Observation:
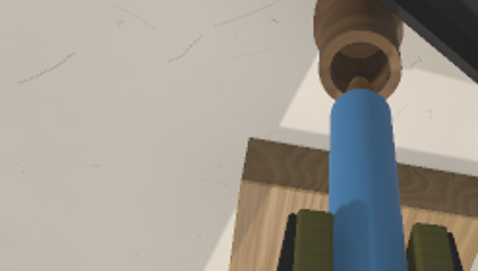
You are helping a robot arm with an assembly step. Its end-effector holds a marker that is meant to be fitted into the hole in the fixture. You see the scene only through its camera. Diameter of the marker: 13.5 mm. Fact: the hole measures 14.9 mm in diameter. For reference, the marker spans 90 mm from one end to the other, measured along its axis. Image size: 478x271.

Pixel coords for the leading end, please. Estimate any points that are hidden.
(359, 74)
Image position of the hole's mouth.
(360, 70)
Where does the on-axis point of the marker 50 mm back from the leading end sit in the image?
(363, 192)
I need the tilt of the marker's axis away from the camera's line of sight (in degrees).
26°
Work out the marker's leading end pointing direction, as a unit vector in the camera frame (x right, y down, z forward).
[-0.02, -0.63, 0.77]
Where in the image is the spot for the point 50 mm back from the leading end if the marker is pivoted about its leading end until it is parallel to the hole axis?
(363, 192)
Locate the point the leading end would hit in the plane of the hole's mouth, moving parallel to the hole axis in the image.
(358, 70)
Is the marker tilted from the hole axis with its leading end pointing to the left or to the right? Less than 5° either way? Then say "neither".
neither
